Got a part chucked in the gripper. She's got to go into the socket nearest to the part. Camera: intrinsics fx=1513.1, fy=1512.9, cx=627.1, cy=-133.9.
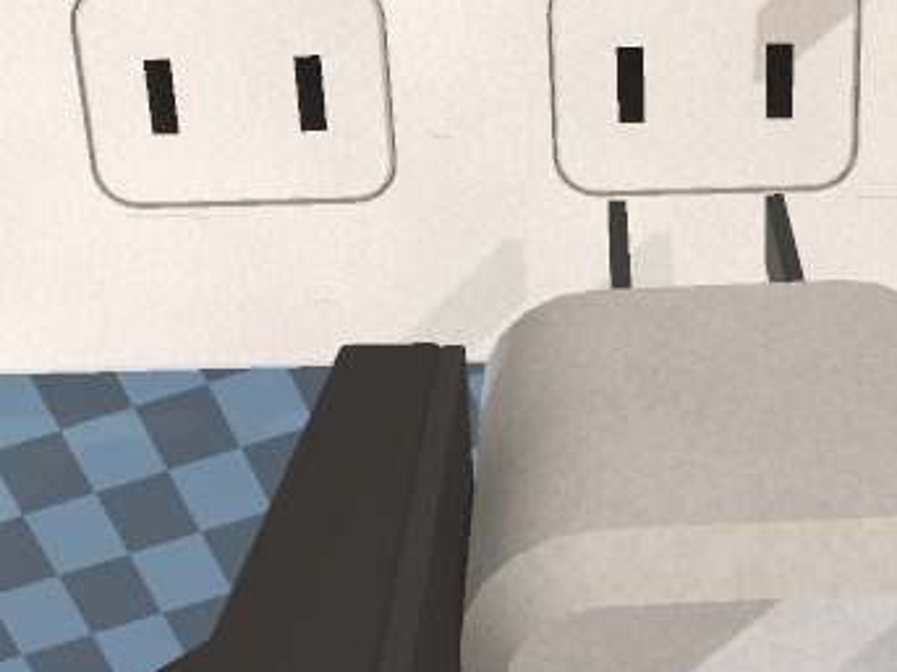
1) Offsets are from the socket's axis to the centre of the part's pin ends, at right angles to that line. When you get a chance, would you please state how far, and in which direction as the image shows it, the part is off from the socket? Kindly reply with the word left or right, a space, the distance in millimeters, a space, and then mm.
left 2 mm

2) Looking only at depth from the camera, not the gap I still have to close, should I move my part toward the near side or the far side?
Toward the near side.

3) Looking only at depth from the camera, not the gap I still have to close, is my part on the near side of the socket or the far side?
It's on the far side.

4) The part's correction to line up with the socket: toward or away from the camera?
Toward

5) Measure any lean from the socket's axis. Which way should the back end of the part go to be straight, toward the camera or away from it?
Toward the camera, by 2°.
